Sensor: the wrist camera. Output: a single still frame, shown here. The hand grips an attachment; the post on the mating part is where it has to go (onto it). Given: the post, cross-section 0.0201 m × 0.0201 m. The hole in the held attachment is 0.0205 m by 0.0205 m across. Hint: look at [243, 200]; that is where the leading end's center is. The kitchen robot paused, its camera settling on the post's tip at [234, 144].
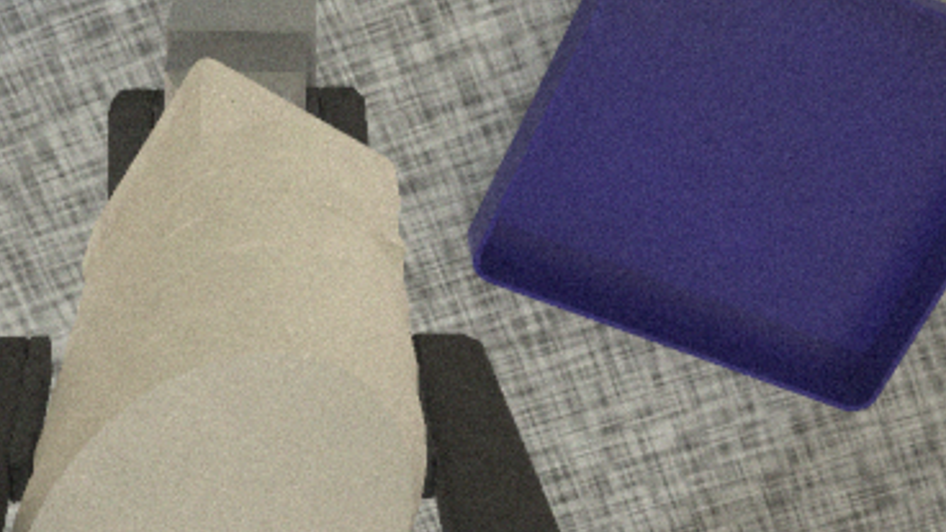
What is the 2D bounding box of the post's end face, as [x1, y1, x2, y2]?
[176, 88, 292, 198]
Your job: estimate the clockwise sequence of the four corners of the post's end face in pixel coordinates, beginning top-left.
[176, 88], [292, 90], [291, 198], [177, 196]
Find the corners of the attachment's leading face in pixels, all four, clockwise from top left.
[201, 50], [402, 165], [282, 341], [87, 233]
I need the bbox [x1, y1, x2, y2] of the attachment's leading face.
[87, 50, 402, 341]
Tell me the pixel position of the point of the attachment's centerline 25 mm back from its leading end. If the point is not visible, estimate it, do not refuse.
[233, 302]
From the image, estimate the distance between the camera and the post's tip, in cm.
20.8 cm
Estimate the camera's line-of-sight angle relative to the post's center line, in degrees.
21 deg
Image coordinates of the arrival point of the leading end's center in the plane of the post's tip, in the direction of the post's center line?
[251, 122]
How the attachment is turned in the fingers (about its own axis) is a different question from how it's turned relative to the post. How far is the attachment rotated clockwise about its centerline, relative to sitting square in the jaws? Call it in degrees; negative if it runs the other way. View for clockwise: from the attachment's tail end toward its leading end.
31
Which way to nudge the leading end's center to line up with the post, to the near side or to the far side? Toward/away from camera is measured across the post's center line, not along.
Far side
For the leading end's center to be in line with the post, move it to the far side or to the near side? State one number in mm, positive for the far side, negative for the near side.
3.5
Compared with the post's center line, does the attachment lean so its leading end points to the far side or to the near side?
Near side
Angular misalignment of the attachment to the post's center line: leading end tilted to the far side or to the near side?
Near side
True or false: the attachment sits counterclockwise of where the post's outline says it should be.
False.
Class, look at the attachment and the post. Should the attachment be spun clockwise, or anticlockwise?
anticlockwise
